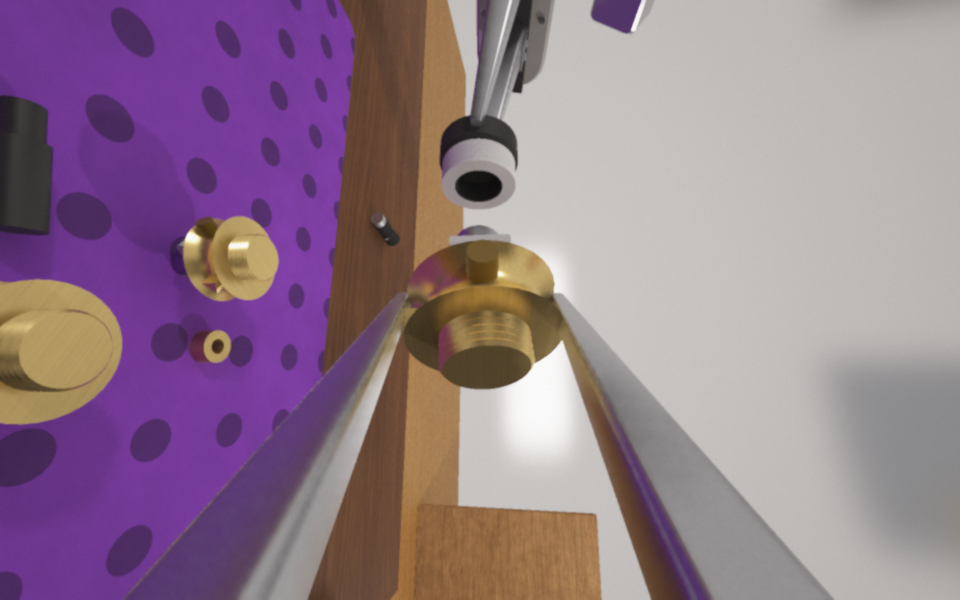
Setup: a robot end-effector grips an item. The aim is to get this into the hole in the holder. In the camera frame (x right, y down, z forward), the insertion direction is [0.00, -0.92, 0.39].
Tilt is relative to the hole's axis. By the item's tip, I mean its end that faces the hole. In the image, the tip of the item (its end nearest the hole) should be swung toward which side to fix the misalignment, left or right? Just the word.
right
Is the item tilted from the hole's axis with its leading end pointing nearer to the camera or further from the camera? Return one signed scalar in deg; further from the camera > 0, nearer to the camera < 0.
16
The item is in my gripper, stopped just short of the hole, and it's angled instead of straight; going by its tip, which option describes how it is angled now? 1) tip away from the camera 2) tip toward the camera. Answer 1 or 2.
1
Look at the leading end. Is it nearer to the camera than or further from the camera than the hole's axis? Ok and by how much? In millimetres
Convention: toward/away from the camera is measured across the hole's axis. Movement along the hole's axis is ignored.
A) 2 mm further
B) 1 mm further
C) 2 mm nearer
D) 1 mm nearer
C
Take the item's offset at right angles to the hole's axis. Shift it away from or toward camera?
Away
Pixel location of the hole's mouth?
(478, 187)
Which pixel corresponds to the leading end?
(477, 243)
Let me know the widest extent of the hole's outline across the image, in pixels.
45 px
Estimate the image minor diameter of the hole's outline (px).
30 px
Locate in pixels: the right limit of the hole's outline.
(501, 187)
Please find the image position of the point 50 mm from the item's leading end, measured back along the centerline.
(485, 351)
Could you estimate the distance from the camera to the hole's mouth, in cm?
17.1 cm
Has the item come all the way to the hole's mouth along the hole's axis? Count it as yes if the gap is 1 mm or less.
no
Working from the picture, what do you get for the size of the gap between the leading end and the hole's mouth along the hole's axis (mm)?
29 mm
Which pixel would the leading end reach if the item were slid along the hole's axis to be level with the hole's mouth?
(478, 183)
